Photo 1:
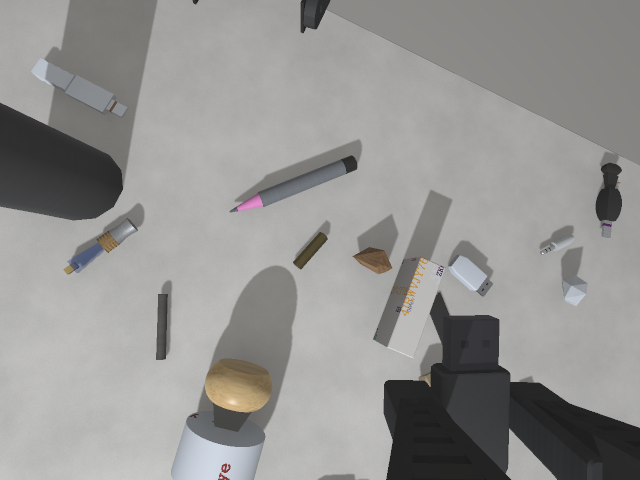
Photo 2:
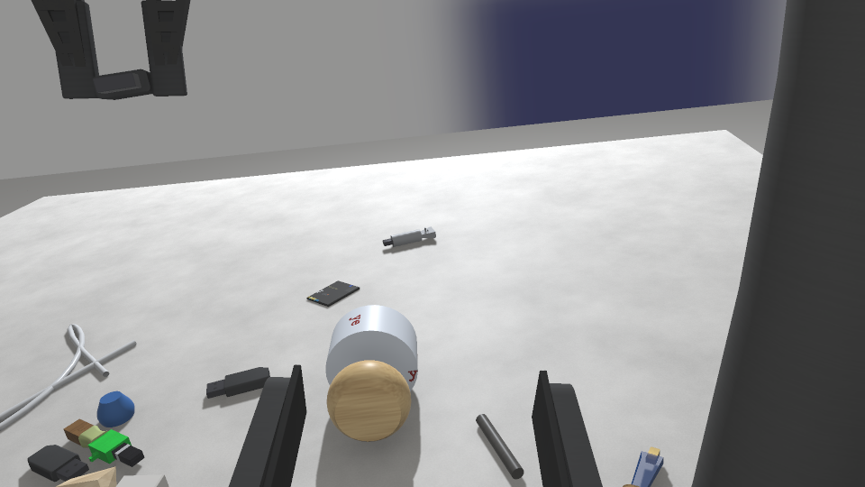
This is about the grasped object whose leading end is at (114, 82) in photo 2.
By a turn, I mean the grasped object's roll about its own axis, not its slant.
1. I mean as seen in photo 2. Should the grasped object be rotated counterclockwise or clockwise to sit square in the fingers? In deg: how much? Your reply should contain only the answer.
8° clockwise

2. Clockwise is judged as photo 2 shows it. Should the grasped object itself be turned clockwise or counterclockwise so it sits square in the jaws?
Clockwise

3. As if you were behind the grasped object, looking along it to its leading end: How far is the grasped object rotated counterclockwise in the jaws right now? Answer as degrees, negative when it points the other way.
-8

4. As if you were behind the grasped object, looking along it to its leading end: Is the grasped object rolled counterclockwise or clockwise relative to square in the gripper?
Clockwise
